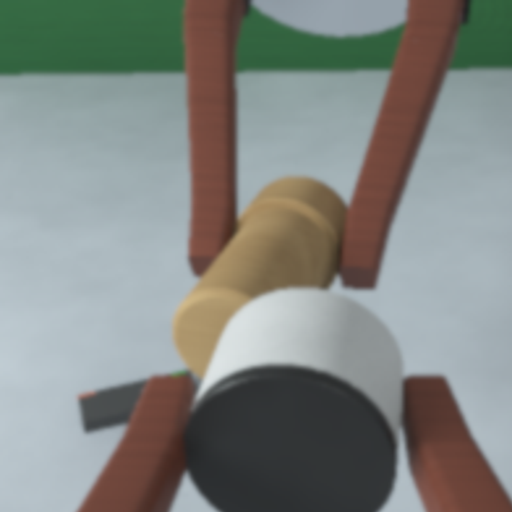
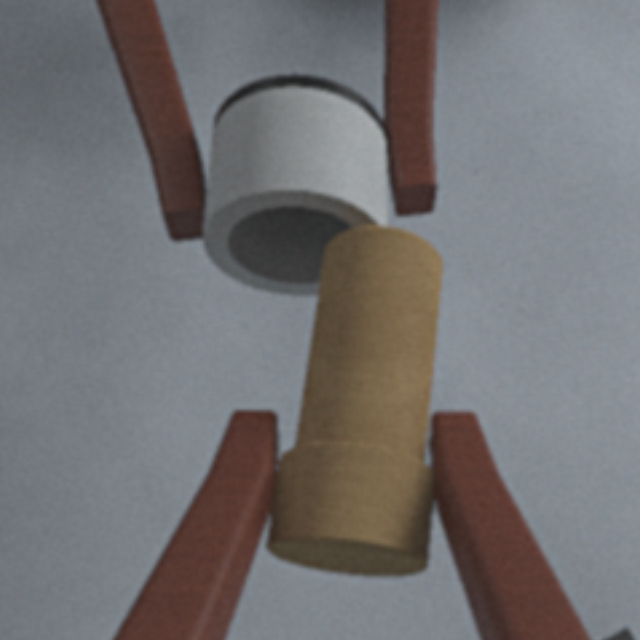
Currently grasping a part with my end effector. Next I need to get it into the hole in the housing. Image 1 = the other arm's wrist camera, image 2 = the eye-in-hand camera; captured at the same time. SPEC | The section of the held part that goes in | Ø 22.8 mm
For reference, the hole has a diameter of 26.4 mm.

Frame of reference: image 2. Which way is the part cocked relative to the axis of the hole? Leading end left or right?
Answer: Right
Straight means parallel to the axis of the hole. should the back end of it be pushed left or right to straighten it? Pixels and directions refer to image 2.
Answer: right
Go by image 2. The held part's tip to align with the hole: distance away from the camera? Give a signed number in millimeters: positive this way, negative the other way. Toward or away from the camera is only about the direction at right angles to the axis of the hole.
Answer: 2.6
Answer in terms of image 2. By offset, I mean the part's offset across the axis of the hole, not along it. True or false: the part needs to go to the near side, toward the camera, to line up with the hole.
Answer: False
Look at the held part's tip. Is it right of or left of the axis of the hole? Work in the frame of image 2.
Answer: Right
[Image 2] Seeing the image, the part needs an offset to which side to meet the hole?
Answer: The left
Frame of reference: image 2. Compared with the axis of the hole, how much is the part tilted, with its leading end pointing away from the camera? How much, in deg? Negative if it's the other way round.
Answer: -3
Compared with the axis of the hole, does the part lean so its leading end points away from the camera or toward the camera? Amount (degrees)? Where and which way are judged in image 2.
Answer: Toward, 3 deg
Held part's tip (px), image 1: (224, 344)
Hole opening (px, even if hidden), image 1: (309, 369)
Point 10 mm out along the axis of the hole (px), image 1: (316, 341)
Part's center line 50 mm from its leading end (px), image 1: (292, 241)
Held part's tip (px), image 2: (384, 255)
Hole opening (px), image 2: (295, 247)
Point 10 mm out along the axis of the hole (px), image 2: (294, 291)
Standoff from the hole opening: 3.0 mm
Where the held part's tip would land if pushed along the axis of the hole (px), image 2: (384, 242)
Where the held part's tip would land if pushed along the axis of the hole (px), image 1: (220, 352)
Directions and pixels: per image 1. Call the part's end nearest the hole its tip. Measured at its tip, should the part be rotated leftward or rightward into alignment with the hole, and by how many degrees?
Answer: Rightward, 7°
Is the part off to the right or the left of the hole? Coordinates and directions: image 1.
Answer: It's off to the left.
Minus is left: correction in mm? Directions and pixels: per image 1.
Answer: 17.1 mm
